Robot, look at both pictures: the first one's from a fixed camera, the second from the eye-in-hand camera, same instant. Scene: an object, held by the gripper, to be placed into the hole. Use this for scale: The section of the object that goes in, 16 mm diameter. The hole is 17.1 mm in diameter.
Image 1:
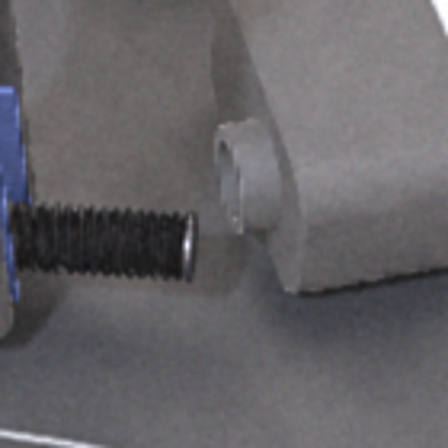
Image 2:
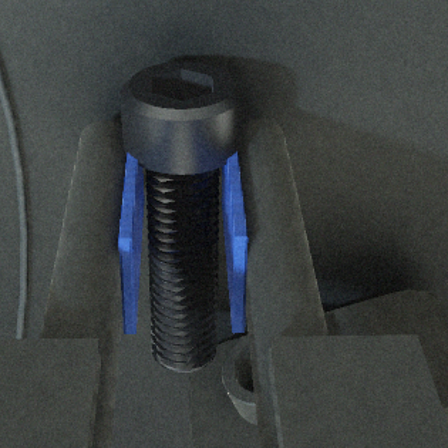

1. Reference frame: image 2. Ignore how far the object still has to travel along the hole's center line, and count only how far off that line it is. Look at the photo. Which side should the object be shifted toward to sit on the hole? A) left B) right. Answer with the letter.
B
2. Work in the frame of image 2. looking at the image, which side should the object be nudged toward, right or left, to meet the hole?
right
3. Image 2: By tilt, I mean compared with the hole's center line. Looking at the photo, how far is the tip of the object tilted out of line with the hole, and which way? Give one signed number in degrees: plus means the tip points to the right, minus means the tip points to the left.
-21.6°
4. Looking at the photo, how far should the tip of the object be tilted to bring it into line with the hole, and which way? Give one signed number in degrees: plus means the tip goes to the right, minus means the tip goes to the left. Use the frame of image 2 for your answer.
21.6°
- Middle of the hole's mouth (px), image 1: [228, 179]
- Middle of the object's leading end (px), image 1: [194, 248]
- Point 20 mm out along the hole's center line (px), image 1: [139, 195]
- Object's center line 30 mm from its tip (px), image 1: [54, 238]
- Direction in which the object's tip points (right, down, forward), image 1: [0.99, 0.07, -0.11]
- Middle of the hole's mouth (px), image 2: [266, 362]
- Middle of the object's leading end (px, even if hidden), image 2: [184, 350]
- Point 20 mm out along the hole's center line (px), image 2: [239, 308]
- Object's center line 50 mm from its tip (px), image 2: [182, 174]
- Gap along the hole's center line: 12.2 mm
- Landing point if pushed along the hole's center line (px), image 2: [202, 382]
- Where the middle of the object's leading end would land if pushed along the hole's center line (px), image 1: [249, 238]
